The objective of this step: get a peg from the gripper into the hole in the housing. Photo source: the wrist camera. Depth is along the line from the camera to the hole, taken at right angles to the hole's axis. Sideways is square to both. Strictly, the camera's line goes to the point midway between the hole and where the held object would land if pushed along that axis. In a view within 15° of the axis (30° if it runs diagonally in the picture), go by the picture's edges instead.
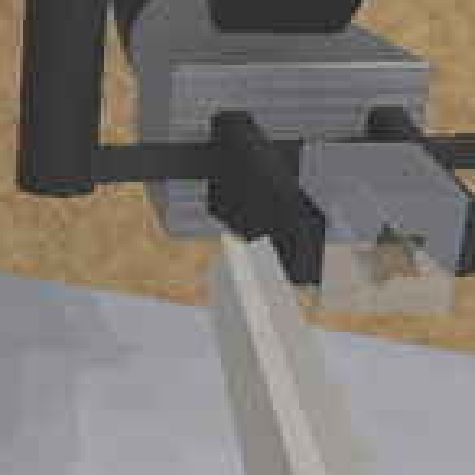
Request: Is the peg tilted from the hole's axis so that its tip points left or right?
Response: Left
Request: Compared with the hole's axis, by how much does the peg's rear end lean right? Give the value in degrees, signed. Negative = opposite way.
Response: +2
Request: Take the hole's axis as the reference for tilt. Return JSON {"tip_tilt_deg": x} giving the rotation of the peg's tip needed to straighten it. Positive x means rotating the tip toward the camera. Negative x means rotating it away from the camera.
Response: {"tip_tilt_deg": 4}
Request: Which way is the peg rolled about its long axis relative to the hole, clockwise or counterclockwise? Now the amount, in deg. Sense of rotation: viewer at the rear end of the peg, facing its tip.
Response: Counterclockwise, 15°
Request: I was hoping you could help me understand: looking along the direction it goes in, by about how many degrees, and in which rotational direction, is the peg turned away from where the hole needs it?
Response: 15° counterclockwise
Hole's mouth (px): [392, 256]
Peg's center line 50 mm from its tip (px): [281, 384]
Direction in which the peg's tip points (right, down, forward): [-0.02, -0.29, 0.96]
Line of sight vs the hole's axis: 32°
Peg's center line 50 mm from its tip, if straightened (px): [279, 407]
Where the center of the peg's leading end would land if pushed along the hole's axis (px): [239, 257]
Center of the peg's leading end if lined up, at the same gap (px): [396, 262]
